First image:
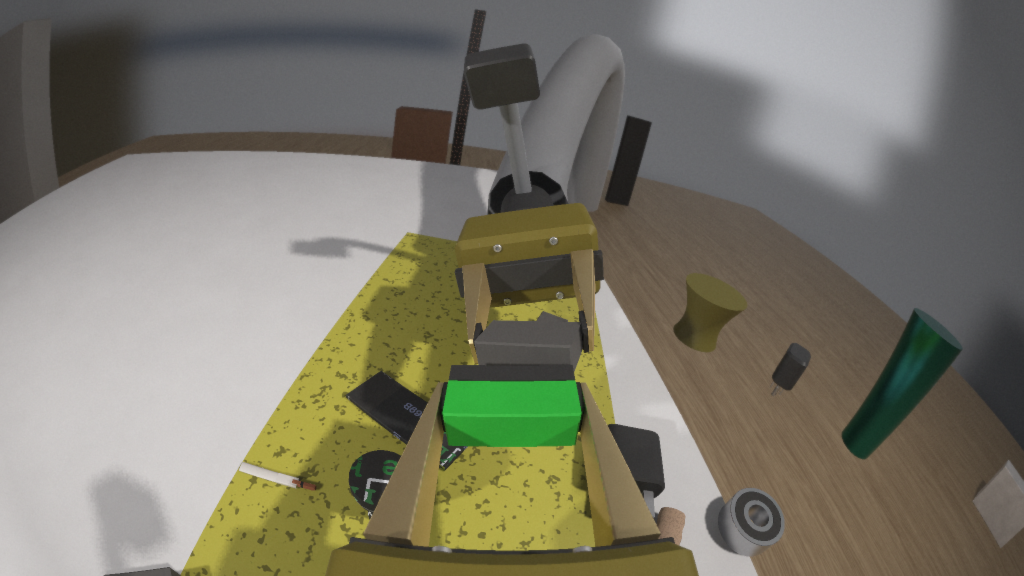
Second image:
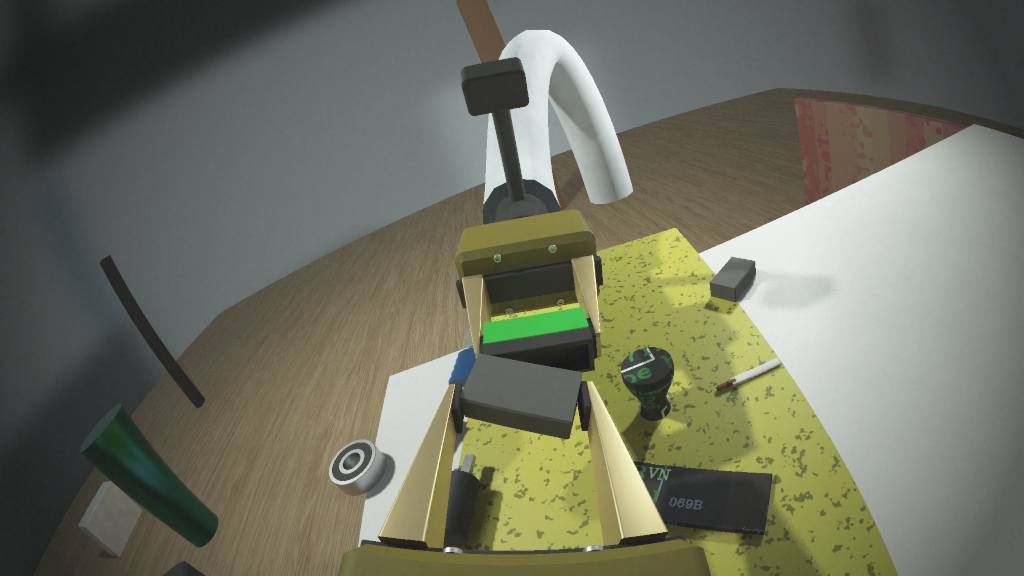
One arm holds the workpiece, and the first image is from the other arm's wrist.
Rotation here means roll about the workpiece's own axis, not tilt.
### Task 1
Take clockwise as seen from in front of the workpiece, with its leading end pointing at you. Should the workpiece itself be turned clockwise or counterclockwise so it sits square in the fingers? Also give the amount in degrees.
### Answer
2° counterclockwise
